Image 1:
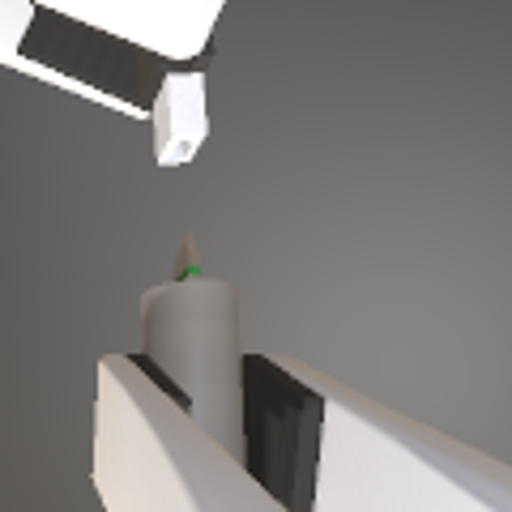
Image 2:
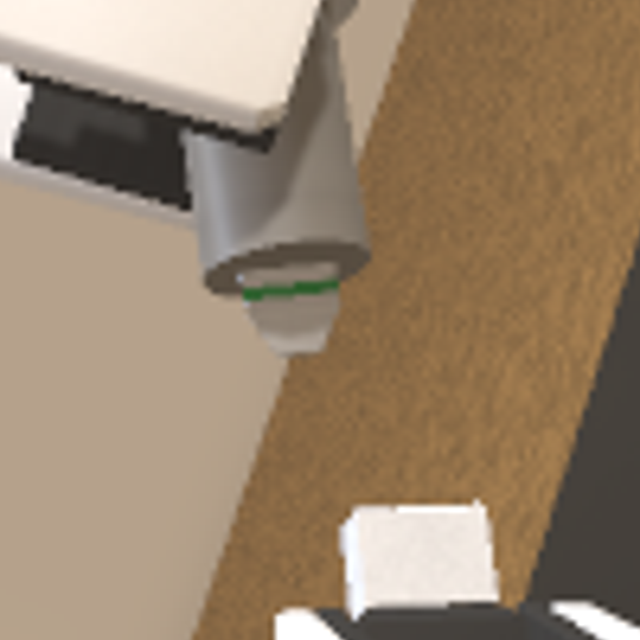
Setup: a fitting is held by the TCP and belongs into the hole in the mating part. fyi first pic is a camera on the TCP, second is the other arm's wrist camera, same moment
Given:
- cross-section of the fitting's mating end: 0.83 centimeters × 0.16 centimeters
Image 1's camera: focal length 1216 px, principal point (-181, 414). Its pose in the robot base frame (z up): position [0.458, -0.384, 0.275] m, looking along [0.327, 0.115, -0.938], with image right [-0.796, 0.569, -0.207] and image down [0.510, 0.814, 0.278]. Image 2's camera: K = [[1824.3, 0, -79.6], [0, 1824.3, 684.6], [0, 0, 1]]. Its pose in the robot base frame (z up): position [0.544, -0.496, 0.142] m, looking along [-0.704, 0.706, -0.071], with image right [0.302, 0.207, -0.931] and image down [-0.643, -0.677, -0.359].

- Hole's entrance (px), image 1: (181, 151)
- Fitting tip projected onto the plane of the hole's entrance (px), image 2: (315, 509)
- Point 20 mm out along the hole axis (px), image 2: (385, 301)
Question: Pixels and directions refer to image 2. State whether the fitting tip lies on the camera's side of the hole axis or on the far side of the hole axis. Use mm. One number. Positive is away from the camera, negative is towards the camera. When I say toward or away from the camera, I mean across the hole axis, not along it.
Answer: -4.7
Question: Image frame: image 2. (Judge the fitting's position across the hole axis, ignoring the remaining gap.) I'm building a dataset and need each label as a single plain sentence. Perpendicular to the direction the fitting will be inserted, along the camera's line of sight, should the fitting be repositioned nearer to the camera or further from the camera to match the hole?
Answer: It should be repositioned further from the camera.
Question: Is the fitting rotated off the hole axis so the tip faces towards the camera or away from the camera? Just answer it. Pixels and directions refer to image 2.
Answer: Away
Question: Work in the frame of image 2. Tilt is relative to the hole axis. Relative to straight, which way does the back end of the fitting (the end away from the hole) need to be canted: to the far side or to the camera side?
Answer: Far side
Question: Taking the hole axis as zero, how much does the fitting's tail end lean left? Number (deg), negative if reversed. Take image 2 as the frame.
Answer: 2
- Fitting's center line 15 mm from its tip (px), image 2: (275, 195)
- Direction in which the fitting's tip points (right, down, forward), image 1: [0.01, -0.99, 0.16]
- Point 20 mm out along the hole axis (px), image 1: (192, 292)
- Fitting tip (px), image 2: (298, 354)
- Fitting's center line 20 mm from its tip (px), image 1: (191, 387)
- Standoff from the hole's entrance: 14.3 mm
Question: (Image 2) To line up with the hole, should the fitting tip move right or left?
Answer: Right
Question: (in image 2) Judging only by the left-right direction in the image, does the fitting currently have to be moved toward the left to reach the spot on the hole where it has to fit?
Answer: No
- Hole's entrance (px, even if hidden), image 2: (412, 513)
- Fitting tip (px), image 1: (185, 235)
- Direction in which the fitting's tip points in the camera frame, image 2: [0.09, 0.98, -0.20]
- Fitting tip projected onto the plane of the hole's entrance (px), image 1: (177, 130)
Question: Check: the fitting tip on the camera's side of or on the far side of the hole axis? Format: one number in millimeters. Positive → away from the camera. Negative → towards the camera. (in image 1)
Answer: -9.2
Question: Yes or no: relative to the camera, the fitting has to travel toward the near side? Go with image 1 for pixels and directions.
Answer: No
